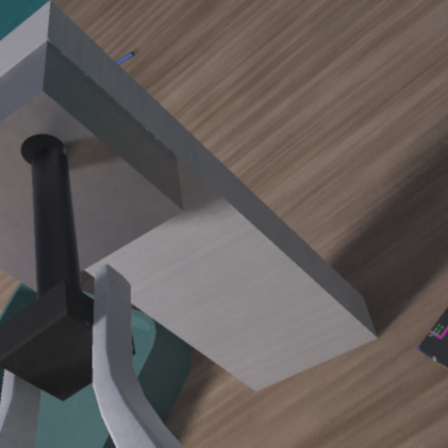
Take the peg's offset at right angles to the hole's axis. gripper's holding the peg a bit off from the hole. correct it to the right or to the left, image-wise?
to the left
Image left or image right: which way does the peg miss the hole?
Image right
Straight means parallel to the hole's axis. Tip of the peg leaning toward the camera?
No
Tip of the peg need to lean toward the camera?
Yes
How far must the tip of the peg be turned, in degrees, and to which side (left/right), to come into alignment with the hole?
5 degrees, right
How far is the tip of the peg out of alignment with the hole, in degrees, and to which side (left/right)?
5 degrees, left
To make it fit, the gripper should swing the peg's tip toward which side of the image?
Right
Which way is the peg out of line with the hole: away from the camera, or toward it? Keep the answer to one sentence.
It is out of line away from the camera.
